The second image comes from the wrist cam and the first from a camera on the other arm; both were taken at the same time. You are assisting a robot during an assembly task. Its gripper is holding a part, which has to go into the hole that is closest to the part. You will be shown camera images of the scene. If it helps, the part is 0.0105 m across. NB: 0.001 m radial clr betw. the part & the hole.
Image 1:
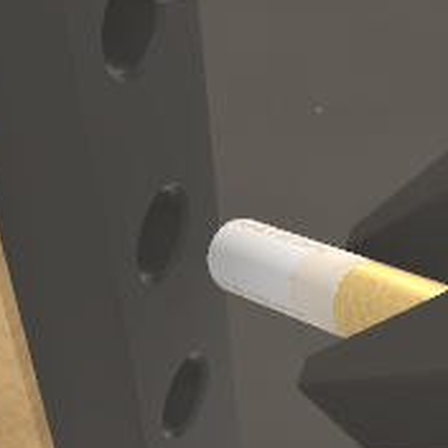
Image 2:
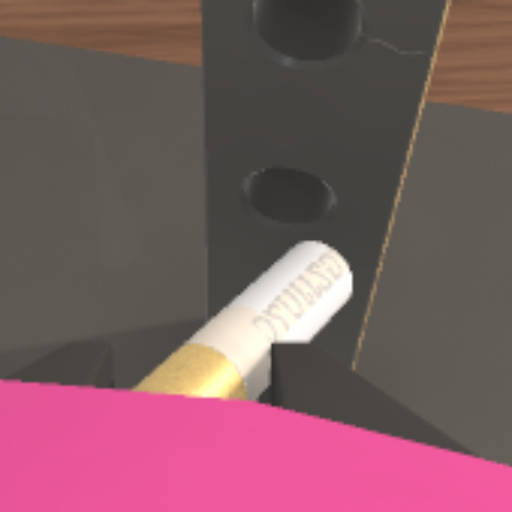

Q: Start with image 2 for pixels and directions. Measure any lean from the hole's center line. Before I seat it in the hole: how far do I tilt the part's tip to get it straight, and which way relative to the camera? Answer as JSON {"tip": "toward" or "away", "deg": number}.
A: {"tip": "toward", "deg": 21}
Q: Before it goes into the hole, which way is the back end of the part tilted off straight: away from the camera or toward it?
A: The back end is tilted 21° toward the camera.
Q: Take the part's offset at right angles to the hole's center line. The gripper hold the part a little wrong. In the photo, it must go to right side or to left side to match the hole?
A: Left side
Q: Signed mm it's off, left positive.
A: -6.2 mm
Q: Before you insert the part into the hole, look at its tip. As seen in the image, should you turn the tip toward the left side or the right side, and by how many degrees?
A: The left side, 24 degrees
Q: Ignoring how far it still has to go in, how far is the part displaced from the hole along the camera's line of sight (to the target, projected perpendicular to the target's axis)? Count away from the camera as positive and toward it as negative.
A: +5.6 mm
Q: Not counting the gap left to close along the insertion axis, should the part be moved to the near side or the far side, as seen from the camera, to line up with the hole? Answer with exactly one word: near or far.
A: near
